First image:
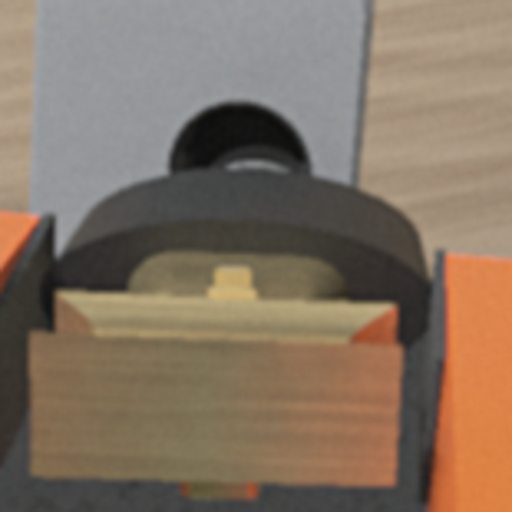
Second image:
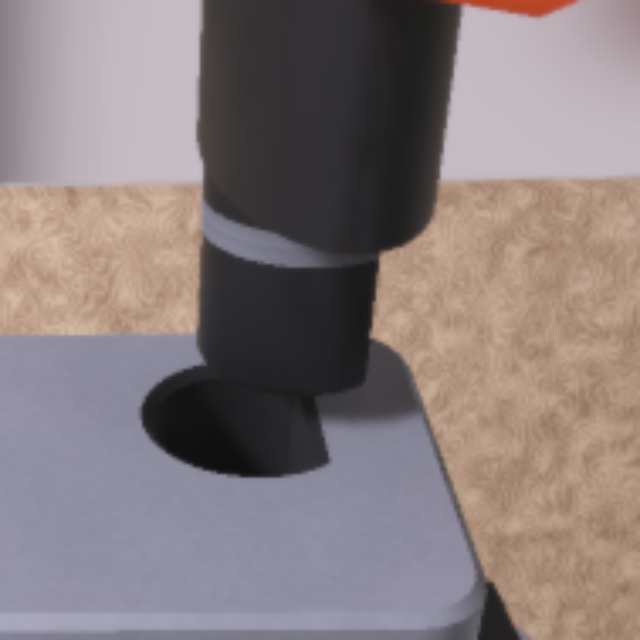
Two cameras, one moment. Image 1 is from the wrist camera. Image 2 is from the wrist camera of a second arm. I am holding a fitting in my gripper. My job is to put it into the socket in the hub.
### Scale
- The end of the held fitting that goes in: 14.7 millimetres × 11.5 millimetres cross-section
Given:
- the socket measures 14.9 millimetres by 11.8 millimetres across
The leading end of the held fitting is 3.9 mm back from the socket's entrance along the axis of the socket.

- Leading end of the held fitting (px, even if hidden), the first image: [259, 209]
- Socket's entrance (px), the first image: [240, 172]
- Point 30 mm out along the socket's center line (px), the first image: [208, 231]
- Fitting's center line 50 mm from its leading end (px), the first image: [232, 336]
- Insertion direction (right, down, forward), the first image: [-0.03, -0.26, 0.97]
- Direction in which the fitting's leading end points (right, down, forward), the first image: [-0.07, -0.26, 0.96]
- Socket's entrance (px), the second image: [250, 415]
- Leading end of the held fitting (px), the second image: [293, 351]
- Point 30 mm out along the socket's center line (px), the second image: [281, 16]
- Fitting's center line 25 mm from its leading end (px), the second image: [321, 14]
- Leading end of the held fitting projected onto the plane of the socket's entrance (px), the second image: [289, 395]
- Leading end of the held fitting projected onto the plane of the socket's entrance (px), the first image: [262, 202]
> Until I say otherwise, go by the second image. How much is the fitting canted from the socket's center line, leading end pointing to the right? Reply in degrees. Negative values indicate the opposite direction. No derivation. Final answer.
1
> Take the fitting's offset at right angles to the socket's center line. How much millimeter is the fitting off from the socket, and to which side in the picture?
2.8 mm to the right
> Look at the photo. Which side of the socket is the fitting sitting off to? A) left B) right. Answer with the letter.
B
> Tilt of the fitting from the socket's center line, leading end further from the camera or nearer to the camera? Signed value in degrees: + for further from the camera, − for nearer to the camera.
-3
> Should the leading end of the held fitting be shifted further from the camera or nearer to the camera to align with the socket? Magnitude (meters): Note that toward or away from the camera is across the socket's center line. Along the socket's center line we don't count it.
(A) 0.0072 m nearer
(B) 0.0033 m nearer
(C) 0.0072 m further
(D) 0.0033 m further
B
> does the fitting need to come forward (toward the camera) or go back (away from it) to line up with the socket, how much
forward, 3.3 mm
